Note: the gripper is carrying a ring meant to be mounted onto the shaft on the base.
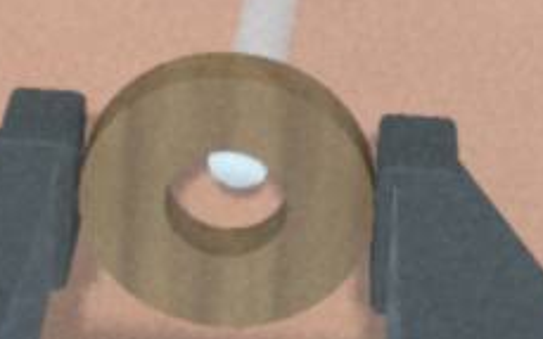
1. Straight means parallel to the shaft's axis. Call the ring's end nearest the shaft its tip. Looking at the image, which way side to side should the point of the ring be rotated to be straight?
Right
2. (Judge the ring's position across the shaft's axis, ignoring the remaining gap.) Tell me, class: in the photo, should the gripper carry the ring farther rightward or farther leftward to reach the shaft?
It should carry it farther rightward.
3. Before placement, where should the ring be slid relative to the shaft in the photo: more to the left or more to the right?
It should be slid more to the right.
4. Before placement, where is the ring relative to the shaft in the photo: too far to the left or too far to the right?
It's too far to the left.
